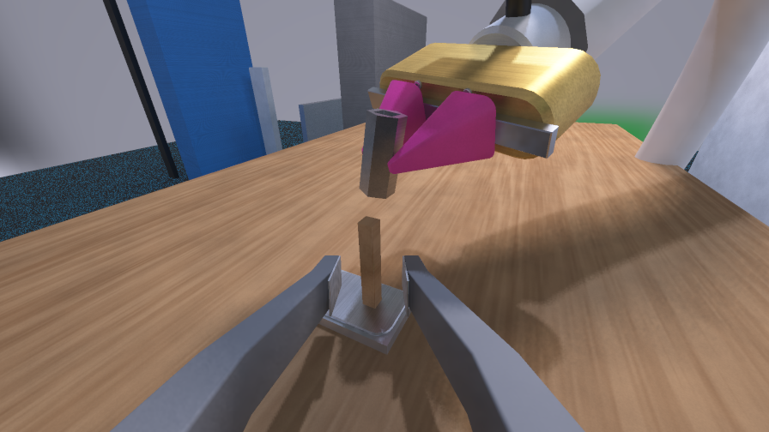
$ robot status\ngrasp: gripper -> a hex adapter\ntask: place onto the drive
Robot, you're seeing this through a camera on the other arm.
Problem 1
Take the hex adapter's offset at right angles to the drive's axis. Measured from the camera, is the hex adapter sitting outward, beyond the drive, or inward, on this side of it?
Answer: Outward

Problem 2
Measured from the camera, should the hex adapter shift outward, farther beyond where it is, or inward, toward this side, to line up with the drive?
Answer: Inward

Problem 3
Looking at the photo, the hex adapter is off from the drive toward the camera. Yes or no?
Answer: No

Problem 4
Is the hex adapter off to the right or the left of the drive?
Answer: It's off to the right.

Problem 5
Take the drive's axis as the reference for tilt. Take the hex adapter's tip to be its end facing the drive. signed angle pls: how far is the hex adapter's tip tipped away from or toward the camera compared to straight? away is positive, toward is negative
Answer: +4°

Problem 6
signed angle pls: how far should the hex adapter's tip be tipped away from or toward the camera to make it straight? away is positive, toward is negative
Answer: -4°

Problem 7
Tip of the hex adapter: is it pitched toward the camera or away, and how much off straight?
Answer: Away, 4°

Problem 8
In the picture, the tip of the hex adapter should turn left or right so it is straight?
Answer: right

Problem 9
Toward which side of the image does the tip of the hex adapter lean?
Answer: Left

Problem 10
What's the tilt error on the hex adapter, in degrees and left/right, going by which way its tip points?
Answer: 8° left
